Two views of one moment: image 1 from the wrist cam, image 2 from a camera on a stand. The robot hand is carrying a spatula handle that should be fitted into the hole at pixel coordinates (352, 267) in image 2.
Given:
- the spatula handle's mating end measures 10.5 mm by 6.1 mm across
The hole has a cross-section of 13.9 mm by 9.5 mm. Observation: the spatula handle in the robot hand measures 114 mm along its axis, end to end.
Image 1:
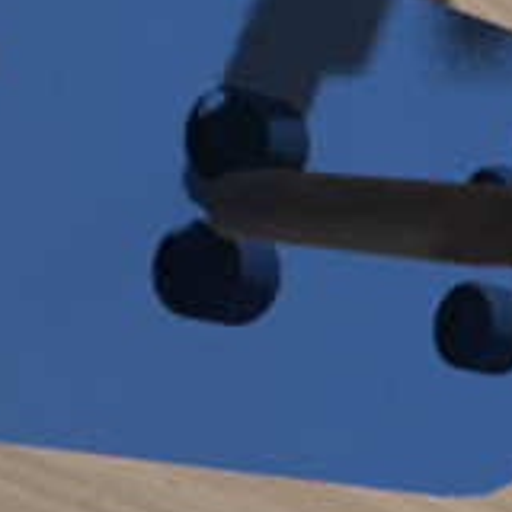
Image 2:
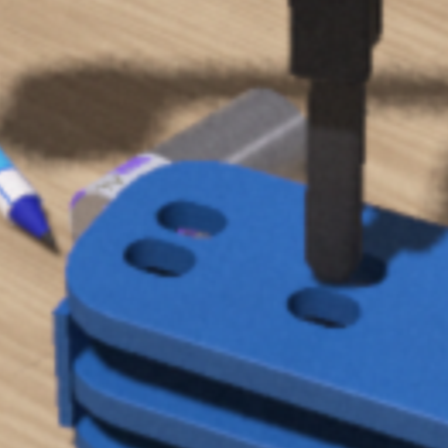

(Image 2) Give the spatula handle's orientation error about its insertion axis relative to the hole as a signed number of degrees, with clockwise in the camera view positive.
-15°
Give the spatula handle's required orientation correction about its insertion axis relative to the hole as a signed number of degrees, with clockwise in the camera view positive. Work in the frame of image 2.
15°
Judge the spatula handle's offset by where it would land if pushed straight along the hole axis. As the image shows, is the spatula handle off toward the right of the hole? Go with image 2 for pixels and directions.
No
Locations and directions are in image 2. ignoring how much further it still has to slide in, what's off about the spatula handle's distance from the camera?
it's too close
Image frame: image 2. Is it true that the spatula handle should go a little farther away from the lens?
Yes
